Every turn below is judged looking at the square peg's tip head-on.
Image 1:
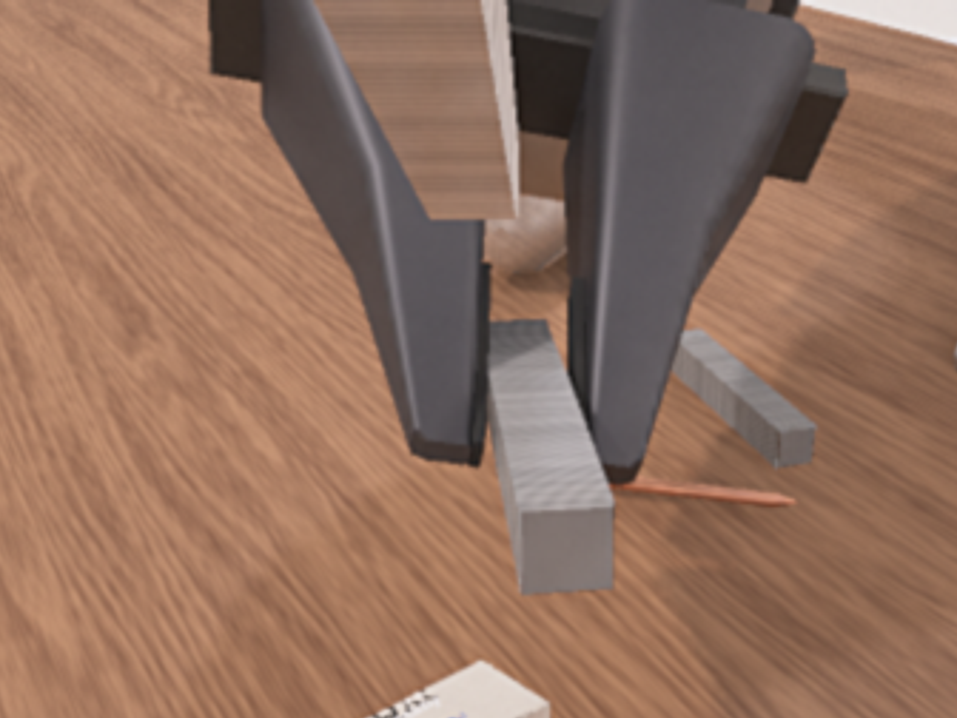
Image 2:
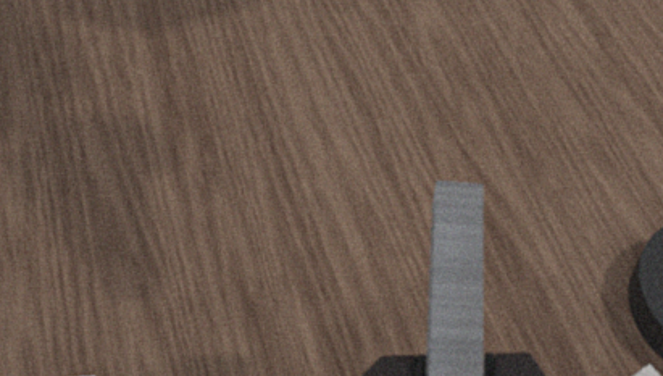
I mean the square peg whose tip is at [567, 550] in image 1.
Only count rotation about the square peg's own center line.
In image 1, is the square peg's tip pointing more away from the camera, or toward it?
Toward
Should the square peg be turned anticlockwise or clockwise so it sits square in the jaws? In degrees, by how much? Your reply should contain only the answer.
Clockwise, 11°
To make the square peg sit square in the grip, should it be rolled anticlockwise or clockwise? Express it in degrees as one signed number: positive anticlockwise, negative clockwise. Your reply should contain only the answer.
-11
